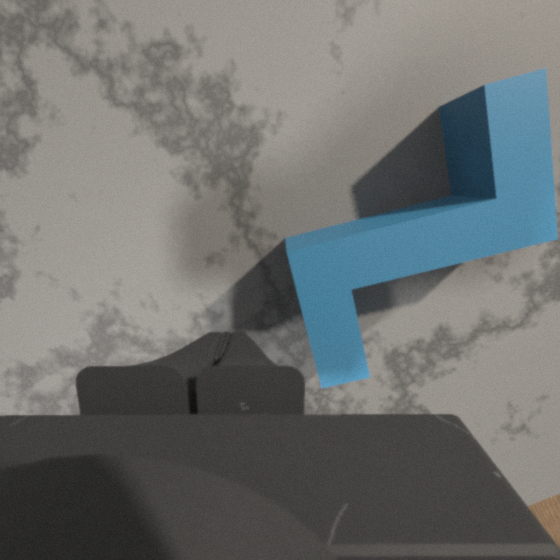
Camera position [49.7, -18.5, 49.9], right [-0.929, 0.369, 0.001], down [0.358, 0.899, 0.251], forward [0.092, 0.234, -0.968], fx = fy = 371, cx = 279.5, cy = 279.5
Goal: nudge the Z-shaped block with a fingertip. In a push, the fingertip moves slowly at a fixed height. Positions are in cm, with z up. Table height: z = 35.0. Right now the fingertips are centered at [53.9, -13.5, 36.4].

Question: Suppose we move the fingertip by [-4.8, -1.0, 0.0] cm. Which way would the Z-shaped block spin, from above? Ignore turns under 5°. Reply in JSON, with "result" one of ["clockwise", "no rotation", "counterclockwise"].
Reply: {"result": "no rotation"}

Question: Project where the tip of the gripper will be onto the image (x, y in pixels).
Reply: [333, 280]

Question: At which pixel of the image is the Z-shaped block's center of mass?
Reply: [405, 238]

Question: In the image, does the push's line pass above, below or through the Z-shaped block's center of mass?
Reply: Through it

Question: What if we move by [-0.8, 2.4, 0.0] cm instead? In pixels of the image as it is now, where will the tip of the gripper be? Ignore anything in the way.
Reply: [270, 390]
